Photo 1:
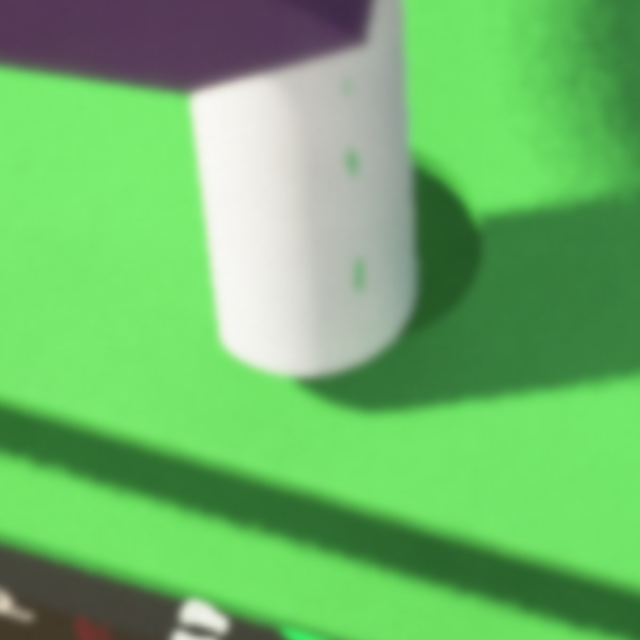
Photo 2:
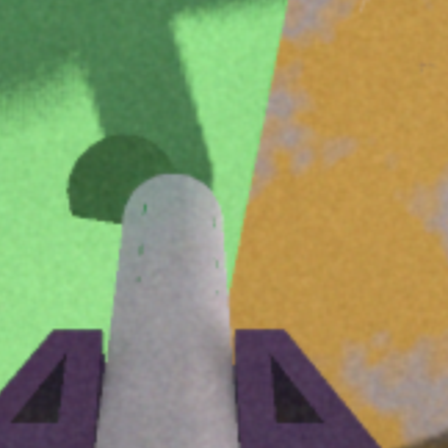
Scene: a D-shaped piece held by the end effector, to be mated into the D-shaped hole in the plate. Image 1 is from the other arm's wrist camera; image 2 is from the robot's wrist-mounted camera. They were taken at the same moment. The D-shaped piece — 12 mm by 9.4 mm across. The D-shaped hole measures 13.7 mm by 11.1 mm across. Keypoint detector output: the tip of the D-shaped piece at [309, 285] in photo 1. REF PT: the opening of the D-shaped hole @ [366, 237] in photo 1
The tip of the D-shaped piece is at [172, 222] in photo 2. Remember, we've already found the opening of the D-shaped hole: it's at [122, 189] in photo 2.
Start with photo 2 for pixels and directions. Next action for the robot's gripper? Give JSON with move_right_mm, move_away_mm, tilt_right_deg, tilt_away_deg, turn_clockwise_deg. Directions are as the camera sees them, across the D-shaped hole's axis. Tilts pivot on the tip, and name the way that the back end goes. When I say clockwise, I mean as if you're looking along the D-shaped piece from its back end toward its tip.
{"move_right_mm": -5.3, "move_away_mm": -3.6, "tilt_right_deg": 7, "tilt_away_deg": -2, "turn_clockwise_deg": 1}
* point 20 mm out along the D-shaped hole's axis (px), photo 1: [368, 38]
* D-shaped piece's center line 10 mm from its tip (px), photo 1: [299, 172]
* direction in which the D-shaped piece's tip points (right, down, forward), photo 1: [0.04, 0.72, 0.69]
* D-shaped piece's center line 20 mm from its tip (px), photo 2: [170, 314]
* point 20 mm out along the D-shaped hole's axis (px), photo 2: [131, 262]
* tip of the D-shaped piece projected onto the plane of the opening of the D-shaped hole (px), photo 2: [169, 209]
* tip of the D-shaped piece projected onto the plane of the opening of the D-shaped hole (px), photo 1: [309, 321]
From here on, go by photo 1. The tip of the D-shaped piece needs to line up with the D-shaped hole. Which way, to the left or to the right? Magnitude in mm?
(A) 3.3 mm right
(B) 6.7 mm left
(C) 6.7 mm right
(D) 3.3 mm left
A
